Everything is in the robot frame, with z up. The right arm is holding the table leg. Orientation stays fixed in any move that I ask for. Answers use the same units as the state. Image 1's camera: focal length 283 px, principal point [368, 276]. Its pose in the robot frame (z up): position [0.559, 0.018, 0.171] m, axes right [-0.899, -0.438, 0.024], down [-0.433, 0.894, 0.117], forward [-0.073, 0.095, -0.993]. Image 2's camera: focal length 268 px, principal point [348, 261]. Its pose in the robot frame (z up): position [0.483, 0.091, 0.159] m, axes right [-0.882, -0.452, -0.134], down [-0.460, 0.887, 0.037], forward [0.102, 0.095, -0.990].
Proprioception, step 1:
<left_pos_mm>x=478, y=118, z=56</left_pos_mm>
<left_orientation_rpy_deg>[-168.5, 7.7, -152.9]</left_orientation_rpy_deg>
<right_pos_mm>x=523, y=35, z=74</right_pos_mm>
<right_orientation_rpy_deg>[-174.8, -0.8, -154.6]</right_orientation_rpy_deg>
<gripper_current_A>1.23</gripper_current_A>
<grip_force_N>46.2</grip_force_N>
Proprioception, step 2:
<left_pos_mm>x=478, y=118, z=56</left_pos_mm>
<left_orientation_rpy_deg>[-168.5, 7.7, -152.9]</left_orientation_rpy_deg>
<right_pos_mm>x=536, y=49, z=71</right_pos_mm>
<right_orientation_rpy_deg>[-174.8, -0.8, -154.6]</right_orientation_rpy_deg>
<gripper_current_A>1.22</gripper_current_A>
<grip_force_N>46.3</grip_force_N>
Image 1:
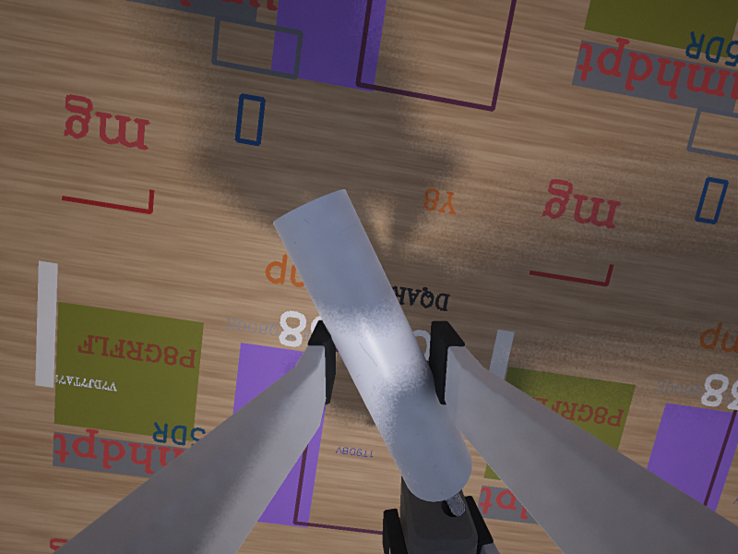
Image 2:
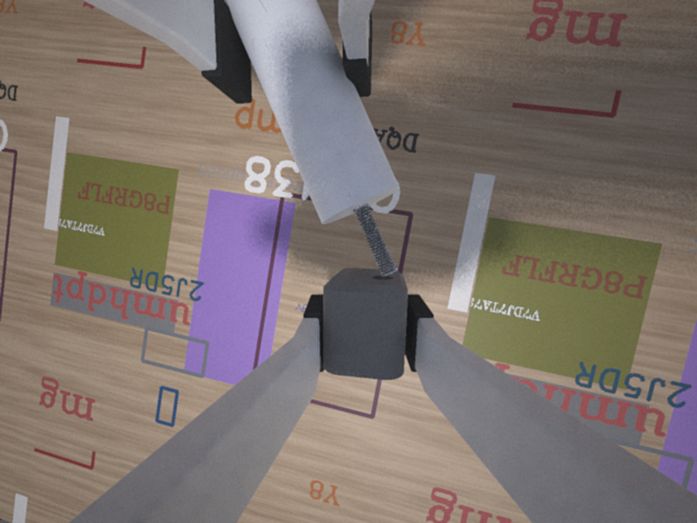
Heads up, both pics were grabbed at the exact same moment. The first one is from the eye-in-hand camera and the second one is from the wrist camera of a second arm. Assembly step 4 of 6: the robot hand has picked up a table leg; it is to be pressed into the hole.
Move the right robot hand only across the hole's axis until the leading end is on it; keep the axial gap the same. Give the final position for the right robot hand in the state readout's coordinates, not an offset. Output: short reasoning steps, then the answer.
Now at x=536, y=49, z=71
Move by x=2, y=1, z=-2
x: 536 + 2 = 538
y: 49 + 1 = 50
z: 71 - 2 = 69
Final answer: x=538, y=50, z=69
